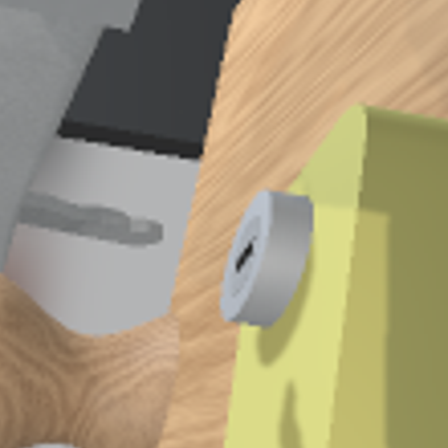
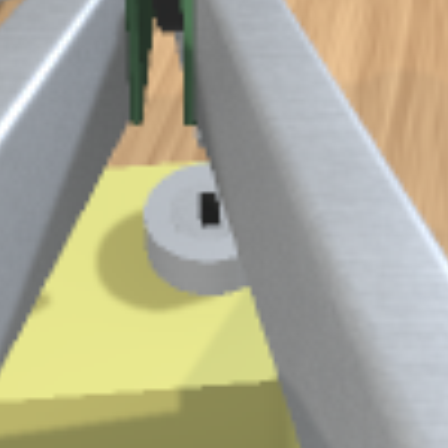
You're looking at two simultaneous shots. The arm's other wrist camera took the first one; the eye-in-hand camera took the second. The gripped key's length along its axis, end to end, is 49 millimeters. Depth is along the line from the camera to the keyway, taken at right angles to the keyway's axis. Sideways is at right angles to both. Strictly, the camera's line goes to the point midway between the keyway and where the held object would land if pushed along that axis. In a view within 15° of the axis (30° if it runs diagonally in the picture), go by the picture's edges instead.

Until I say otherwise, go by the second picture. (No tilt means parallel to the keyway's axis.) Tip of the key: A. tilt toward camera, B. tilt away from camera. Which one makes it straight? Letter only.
A
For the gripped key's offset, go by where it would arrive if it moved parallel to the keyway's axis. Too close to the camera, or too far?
Too close.
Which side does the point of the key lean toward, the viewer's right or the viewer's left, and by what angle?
The viewer's right, 5°
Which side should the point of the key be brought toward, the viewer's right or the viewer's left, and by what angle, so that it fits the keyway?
The viewer's left, 5°
